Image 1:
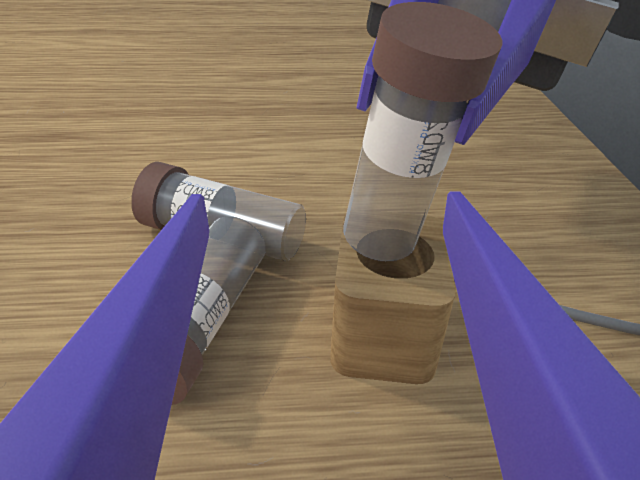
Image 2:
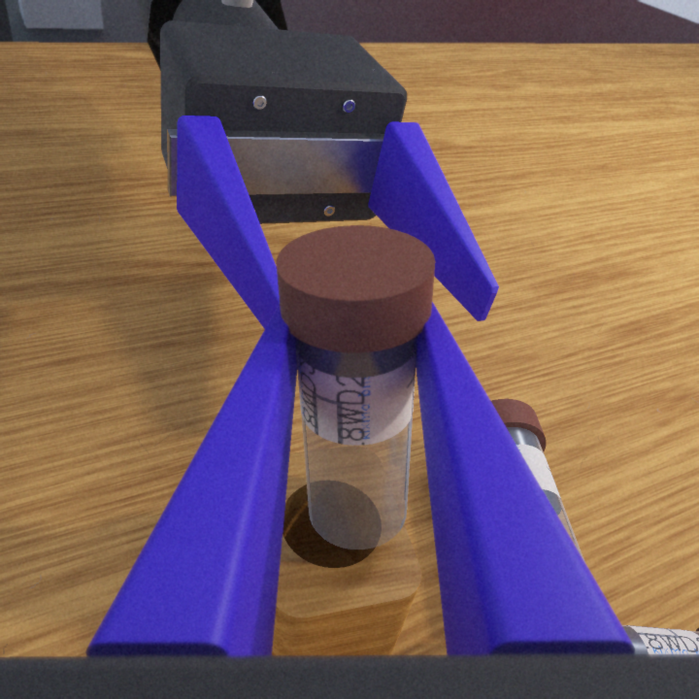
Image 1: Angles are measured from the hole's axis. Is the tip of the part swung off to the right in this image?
No.
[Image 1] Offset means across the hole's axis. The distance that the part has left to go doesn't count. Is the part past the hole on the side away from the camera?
Yes
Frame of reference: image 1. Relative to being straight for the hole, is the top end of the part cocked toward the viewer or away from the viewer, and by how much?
Toward the viewer, 7°
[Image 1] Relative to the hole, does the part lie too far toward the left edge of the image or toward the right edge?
It lies too far toward the left edge.
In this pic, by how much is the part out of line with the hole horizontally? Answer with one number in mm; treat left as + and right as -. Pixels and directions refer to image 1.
+6 mm
